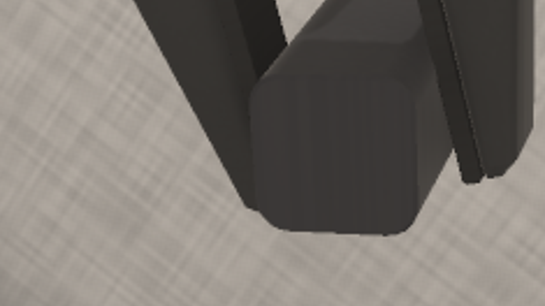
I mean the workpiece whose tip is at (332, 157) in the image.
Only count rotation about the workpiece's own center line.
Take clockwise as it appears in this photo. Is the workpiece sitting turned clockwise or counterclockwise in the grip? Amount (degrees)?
clockwise, 12.6°

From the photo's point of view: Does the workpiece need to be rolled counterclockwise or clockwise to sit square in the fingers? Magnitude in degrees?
counterclockwise, 12.6°

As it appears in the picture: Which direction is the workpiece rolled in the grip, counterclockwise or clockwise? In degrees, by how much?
clockwise, 12.6°
